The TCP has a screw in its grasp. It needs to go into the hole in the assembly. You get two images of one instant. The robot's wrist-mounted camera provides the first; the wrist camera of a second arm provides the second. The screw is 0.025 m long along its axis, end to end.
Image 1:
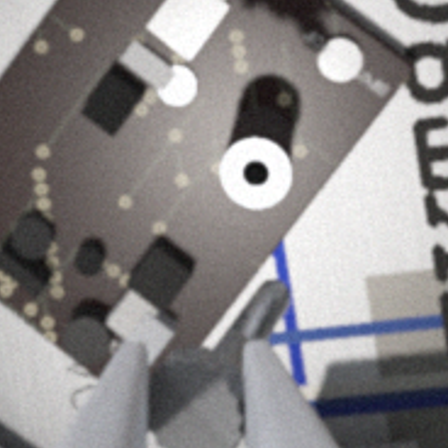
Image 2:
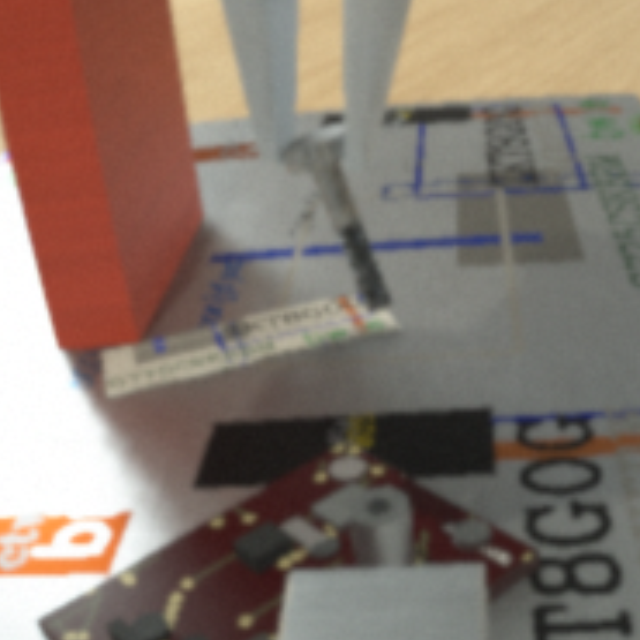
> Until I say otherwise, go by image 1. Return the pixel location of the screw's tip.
[275, 294]

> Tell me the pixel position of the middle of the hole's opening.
[255, 173]

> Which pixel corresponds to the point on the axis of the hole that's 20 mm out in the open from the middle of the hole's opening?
[247, 228]

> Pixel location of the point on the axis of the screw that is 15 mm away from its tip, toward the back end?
[230, 359]

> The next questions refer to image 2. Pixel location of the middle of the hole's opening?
[378, 506]

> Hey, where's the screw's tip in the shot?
[380, 306]

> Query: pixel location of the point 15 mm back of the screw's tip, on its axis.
[341, 209]

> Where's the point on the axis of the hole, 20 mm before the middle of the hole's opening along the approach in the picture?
[364, 398]

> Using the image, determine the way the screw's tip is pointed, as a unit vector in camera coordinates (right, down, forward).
[0.31, 0.82, 0.48]

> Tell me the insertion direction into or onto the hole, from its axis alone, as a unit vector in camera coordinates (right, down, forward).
[0.06, 0.84, 0.54]

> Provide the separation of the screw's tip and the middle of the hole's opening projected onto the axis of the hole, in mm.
35.6

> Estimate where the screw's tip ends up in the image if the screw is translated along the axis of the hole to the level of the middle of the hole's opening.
[402, 511]

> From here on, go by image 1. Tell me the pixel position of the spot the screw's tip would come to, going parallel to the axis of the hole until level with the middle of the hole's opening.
[284, 181]

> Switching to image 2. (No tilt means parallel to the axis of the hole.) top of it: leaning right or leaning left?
left

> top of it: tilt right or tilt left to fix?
right

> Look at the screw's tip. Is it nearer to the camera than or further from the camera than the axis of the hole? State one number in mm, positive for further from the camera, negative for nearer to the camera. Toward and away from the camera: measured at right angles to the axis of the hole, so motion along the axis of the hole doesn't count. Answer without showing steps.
-2.2

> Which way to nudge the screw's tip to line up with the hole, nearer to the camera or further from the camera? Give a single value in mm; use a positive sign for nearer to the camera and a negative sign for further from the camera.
-2.2

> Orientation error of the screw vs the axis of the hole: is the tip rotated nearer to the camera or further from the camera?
Nearer

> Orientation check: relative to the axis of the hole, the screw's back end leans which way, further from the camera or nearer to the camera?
Further
